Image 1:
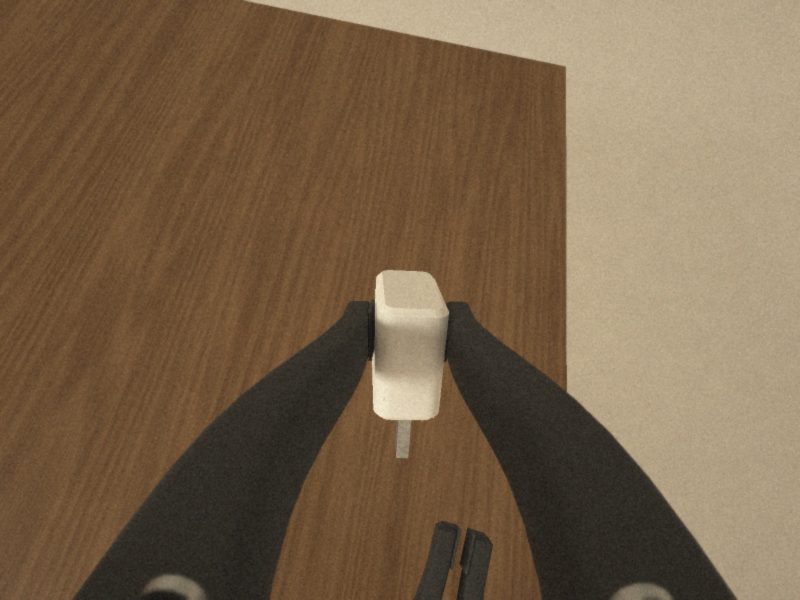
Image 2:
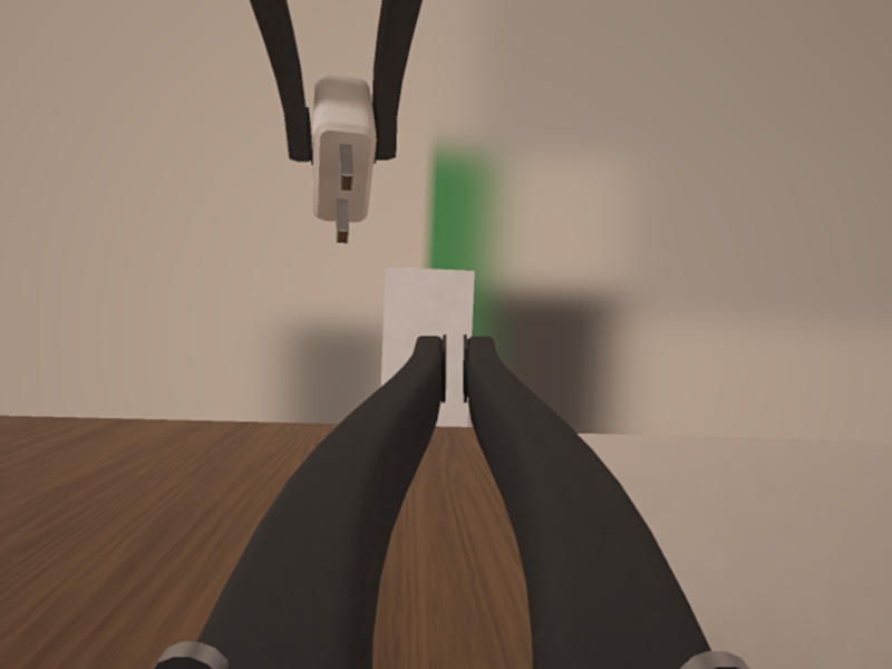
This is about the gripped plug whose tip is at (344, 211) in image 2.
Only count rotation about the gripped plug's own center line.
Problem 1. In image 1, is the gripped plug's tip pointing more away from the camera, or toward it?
away

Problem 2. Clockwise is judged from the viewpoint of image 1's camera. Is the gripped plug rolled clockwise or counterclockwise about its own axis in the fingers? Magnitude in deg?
5° counterclockwise

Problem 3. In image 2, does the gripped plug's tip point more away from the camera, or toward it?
toward
